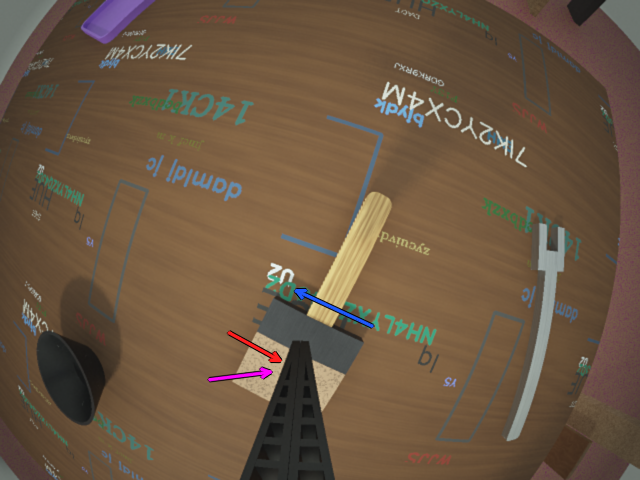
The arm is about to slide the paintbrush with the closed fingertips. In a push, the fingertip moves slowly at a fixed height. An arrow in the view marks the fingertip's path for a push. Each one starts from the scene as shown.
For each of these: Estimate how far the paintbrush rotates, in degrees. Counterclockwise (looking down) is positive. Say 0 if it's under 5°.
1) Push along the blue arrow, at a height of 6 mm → 28
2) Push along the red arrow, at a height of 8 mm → 16
